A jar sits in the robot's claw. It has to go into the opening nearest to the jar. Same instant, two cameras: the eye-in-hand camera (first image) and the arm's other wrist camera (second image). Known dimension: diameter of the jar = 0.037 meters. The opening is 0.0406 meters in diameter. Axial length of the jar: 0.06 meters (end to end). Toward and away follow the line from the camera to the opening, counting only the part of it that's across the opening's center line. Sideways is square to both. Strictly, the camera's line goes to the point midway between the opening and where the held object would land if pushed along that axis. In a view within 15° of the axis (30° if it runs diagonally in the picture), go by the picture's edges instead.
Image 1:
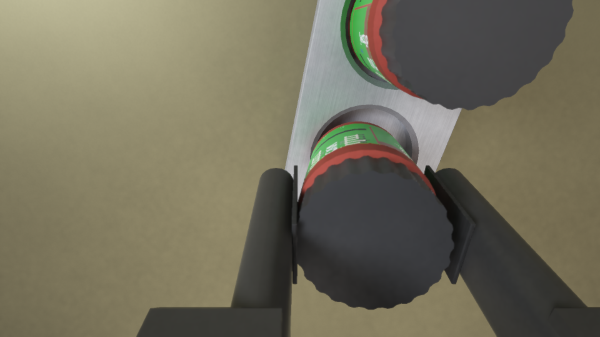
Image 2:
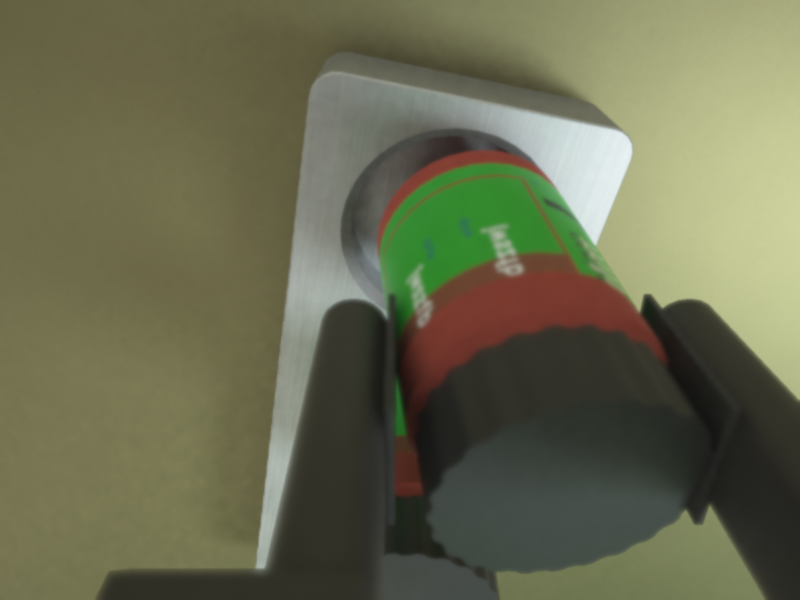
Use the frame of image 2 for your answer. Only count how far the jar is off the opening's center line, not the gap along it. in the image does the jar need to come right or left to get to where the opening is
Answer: left

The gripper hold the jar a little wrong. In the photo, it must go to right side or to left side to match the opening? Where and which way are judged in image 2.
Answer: Left side

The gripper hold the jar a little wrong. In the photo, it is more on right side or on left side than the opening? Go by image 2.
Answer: Right side

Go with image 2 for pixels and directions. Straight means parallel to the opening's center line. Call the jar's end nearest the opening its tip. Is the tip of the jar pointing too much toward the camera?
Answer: Yes

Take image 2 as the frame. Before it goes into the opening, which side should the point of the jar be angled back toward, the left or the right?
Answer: It should be angled back toward the right.

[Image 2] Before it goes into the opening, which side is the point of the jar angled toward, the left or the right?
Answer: It's angled toward the left.

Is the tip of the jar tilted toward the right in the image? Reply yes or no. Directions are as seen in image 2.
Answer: no

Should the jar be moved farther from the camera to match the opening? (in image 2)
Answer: Yes
